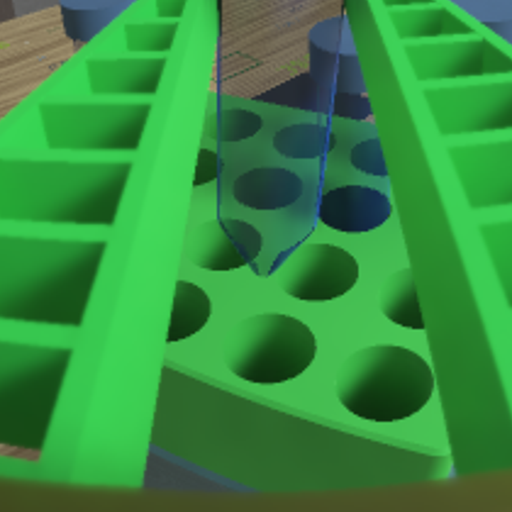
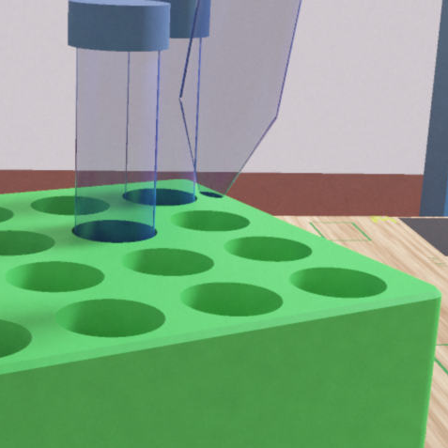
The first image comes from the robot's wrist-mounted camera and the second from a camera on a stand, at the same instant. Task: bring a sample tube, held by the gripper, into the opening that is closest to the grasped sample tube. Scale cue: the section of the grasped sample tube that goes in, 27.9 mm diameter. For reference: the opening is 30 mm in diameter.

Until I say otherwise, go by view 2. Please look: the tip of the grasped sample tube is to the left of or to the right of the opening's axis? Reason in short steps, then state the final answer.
Tip at (211, 194), opening at (231, 298)
Gap along the axis ≈ 29.4 mm
Pushed straight in, it lands at (206, 292)
Its miss has a component of 24.9 px to the left
Scale that way ≈ 3.44 px/mm
Offset = 24.9 / 3.44 = 7.2 mm
Answer: left

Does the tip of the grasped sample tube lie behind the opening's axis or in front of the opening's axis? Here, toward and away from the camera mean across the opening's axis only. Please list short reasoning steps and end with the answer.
View 2: tip at (211, 194), opening at (231, 298)
View 1: tip at (263, 268), opening at (268, 347)
Let g be the gap along the axis, d the offset away from view 2's camera, and s the offset to the right in view 2
s ≈ -7.2 mm
In view 2 it looks 29.1 mm out along the axis: 0.94 g + 0.33 d = 29.1
In view 1 it looks 0.0 mm across the axis (right is positive): 0.88 d + 0.48 s = 0.0
Solving: g = 29.6 mm, d = 3.9 mm
Answer: behind

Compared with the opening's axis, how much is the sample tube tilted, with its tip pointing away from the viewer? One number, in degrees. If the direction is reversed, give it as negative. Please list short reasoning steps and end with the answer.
If it were straight, the sample tube would be seen about 76° from end-on
It's seen about 78° from end-on
Its back end leans 78 - 76 = 2° away from the viewer, so its tip points toward the viewer
Answer: -2

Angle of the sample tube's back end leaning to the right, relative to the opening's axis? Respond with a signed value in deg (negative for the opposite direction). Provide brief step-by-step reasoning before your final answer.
Tip at (211, 194)
50 mm back along its center line: (246, 17)
If it were straight, that would be at (219, 14)
The difference has a component of 26.3 px to the right
At about 3.69 px/mm, that's 26.3 / 3.69 = 7.1 mm
Its back end leans asin(7.1 / 50) = 8° that way, so its tip points to the left
Answer: 8
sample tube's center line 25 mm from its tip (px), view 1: (267, 212)
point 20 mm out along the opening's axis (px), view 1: (266, 307)
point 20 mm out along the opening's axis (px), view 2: (234, 231)
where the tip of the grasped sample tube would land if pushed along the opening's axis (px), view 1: (267, 328)
